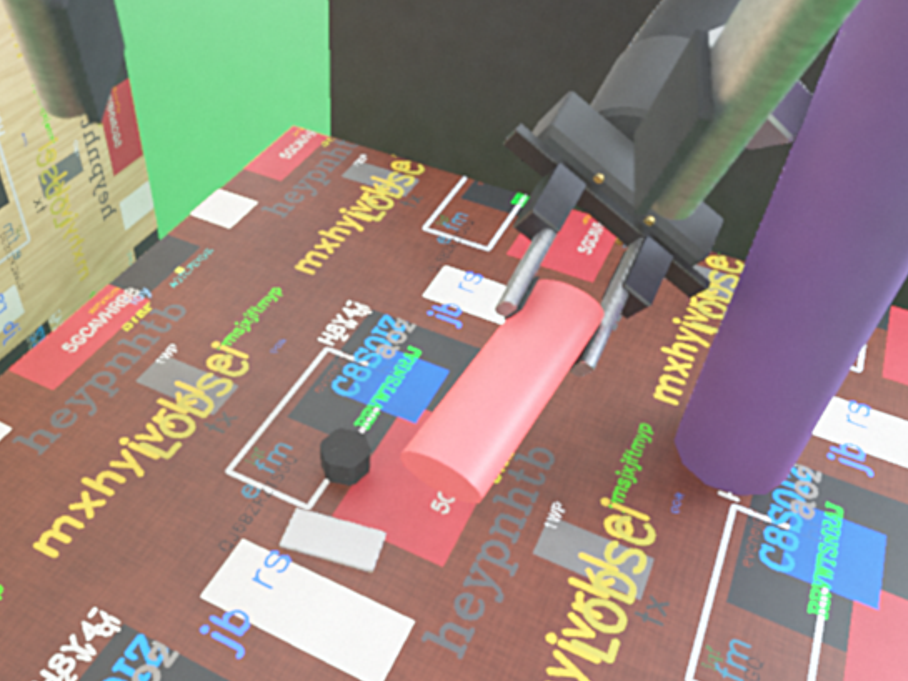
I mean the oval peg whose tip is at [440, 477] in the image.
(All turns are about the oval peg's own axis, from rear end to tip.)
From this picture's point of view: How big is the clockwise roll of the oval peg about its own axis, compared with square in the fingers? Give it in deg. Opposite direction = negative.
-31.2

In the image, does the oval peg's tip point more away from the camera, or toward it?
Toward

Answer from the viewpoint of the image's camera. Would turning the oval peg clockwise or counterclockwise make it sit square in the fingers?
Clockwise
